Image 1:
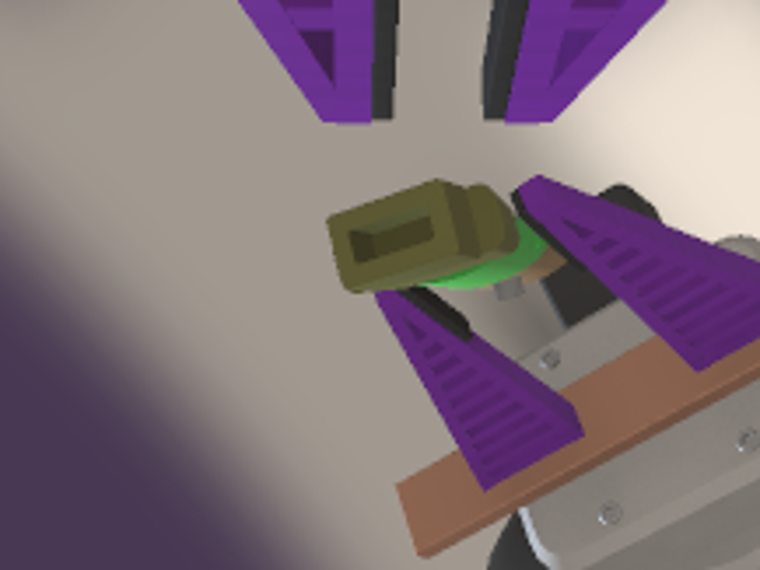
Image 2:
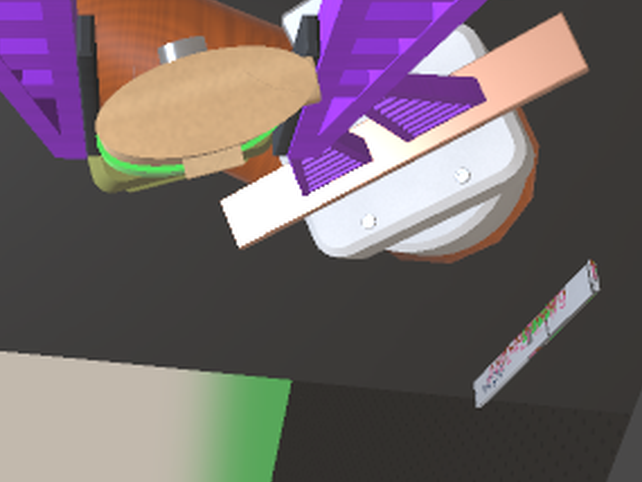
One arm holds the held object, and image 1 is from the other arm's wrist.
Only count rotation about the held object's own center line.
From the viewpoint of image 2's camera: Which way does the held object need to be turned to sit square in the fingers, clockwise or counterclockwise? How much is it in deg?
Clockwise, 14 degrees
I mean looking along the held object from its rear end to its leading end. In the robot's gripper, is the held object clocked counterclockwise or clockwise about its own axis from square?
Counterclockwise
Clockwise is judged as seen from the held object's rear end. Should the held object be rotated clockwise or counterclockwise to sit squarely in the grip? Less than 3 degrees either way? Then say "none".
Clockwise
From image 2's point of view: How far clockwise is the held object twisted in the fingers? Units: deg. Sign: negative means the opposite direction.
-14
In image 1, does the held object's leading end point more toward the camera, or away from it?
Toward
